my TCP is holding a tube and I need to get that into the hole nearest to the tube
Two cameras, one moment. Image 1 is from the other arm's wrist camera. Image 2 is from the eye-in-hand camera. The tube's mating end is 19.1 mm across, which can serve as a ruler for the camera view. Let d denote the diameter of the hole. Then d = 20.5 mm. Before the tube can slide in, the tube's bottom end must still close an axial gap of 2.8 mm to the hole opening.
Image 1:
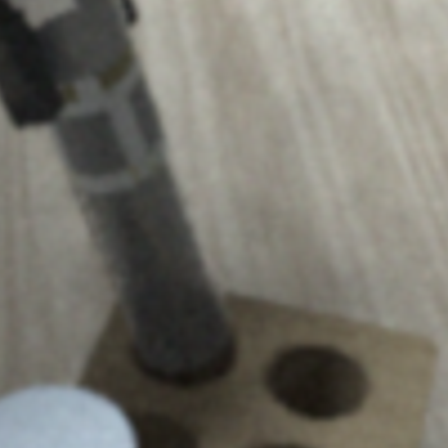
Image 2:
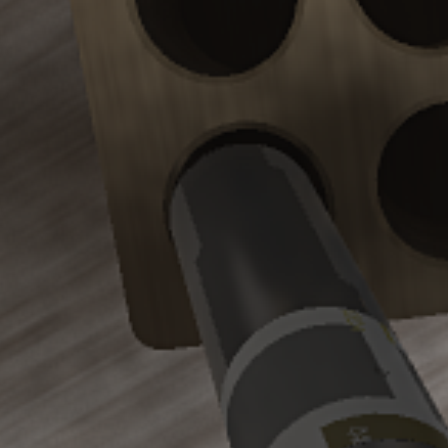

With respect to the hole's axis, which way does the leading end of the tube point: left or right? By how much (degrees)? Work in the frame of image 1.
Right, 17 degrees
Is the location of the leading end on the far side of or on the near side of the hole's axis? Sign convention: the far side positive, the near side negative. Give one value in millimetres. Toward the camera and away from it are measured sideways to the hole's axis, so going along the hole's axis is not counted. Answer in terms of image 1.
0.6
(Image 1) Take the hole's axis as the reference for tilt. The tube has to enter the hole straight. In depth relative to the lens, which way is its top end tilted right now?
Toward the lens
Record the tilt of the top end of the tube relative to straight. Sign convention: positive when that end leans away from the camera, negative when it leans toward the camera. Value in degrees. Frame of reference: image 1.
-7°
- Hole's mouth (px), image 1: (184,346)
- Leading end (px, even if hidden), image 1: (185,334)
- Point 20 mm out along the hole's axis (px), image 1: (190,272)
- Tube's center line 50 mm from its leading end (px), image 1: (118,161)
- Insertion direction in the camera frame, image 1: [-0.09, 0.82, 0.57]
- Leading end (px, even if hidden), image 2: (243,214)
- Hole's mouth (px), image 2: (249,210)
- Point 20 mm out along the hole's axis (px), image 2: (236,229)
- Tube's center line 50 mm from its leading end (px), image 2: (314,387)
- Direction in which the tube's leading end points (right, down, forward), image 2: [-0.23, -0.51, 0.83]
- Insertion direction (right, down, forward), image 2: [-0.02, -0.31, 0.95]
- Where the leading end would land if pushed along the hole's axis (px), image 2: (245,211)
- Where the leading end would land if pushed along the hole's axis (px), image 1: (184,344)
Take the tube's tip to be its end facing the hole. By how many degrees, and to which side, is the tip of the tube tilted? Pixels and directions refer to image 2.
12° to the left
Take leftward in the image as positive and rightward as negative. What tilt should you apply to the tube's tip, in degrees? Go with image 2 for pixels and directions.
-12°
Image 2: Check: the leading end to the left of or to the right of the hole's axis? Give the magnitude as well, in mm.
Left, 0.5 mm
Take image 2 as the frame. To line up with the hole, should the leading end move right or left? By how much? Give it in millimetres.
Right, 0.5 mm
